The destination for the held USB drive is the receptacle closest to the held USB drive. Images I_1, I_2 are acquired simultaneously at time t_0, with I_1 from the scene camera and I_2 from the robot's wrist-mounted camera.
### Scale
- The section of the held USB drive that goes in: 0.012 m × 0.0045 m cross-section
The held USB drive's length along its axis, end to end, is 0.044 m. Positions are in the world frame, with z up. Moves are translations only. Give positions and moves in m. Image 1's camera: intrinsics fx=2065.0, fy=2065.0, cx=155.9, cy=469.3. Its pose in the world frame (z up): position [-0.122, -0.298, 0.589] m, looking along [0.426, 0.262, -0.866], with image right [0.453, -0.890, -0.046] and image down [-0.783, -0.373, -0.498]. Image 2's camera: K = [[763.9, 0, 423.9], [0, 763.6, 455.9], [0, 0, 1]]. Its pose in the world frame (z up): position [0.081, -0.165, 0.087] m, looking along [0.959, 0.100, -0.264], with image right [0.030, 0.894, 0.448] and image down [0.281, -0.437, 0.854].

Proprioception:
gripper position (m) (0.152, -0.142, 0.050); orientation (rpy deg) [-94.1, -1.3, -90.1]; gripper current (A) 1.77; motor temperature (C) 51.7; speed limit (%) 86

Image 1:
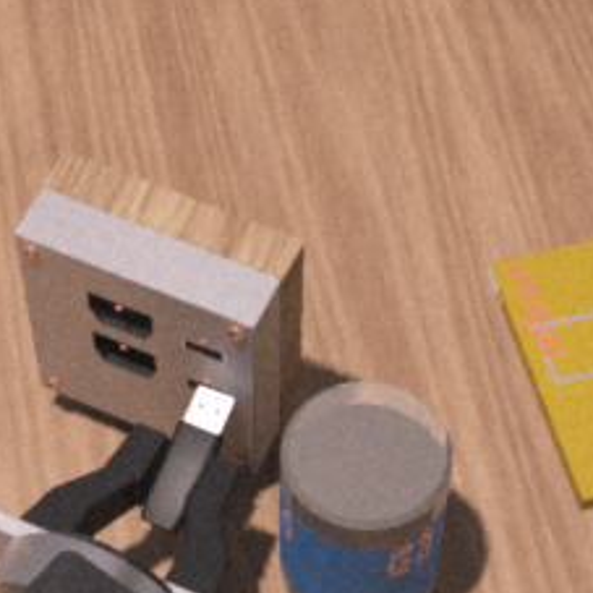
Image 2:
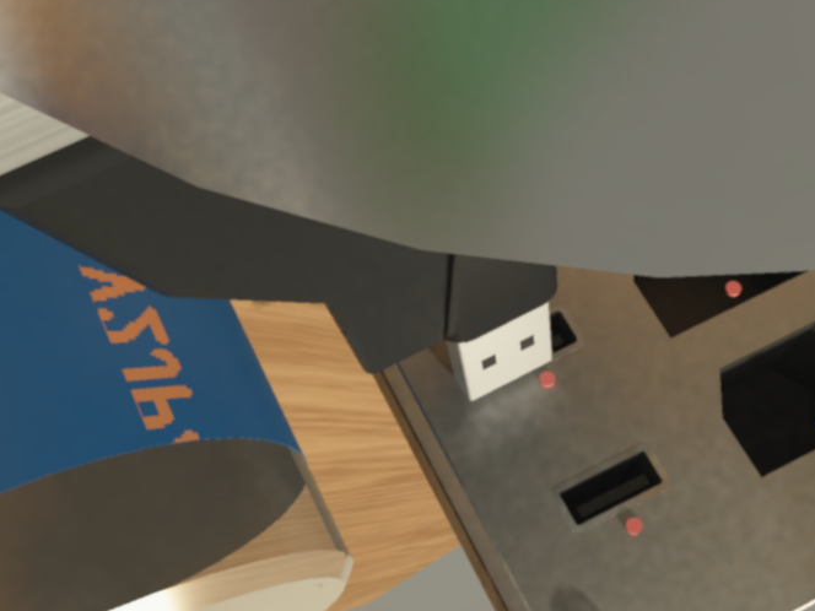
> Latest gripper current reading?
1.77 A
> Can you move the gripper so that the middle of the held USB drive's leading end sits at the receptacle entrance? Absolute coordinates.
(0.153, -0.137, 0.048)
